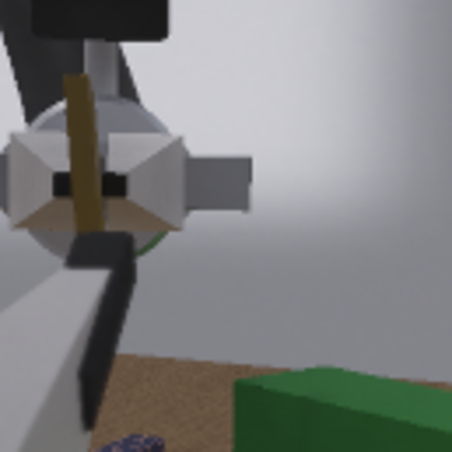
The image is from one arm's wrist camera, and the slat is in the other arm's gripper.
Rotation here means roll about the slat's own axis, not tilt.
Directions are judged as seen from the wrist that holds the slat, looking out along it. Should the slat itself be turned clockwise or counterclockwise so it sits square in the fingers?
counterclockwise
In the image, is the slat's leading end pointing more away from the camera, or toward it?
toward
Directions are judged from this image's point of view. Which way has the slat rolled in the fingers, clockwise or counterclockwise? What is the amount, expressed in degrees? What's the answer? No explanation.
counterclockwise, 5°
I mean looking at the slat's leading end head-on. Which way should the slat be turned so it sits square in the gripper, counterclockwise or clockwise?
clockwise
